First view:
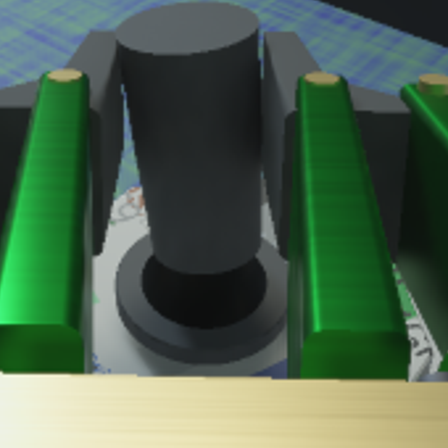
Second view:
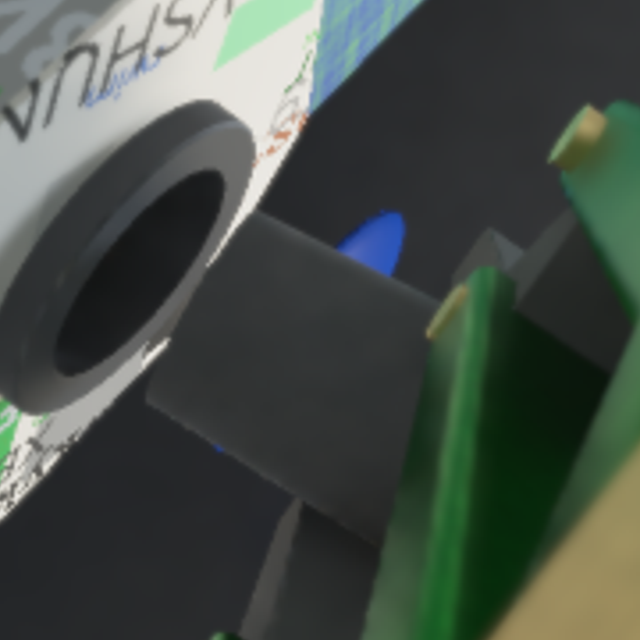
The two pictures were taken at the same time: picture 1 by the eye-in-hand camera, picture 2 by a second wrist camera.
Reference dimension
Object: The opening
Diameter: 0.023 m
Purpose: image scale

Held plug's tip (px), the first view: (206, 240)
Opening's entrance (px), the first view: (203, 279)
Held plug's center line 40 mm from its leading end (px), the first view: (188, 38)
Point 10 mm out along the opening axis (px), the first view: (204, 239)
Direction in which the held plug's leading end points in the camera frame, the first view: [0.09, 0.91, 0.41]
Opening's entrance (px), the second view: (141, 274)
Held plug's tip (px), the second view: (202, 306)
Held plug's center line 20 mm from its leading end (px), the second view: (392, 413)
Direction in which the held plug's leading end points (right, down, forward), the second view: [-0.87, -0.49, -0.03]
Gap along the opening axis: 4.8 mm
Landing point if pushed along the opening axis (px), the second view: (161, 274)
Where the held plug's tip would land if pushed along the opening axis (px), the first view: (206, 259)
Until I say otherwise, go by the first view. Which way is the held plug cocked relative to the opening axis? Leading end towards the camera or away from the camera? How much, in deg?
Towards, 10°
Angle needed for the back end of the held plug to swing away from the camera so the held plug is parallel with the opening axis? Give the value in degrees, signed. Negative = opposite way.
-10
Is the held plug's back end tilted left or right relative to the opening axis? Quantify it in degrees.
Left, 6°
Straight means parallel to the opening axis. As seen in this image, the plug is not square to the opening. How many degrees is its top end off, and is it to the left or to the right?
6 degrees, to the left
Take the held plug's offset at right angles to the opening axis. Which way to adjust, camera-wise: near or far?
Near.
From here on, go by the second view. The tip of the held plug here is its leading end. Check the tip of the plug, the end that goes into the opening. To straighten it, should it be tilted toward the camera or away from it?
Away from it
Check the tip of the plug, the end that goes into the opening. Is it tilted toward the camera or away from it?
Toward the camera
